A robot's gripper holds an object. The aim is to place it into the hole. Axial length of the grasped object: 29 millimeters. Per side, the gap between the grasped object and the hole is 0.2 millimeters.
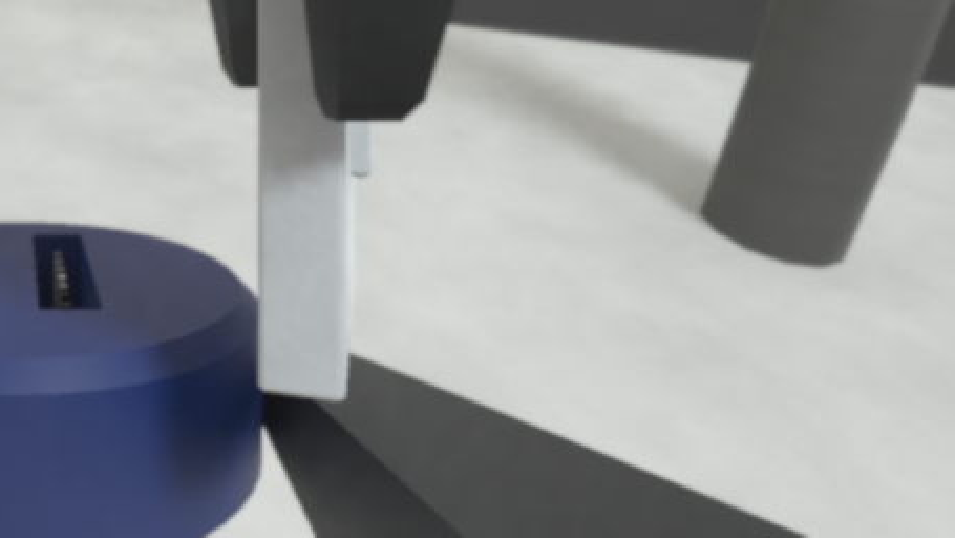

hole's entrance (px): (62,266)
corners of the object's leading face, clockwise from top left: (292,278), (355,285), (345,404), (256,391)
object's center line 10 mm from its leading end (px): (313,203)
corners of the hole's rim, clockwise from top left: (32,234), (80,234), (103,310), (38,310)
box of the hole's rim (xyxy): [32, 234, 103, 310]
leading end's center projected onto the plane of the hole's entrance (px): (313,353)
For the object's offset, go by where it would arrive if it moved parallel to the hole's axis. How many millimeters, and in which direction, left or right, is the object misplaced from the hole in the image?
22.4 mm, right
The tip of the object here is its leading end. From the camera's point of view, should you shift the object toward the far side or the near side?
The far side
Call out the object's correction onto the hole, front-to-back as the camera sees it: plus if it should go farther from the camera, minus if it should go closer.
+20.3 mm
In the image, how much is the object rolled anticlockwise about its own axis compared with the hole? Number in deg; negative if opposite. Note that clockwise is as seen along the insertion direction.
-22
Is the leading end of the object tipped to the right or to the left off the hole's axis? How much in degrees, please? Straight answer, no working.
0 degrees
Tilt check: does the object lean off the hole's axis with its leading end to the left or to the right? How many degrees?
0 degrees
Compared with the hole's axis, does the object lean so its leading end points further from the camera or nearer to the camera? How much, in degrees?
0 degrees
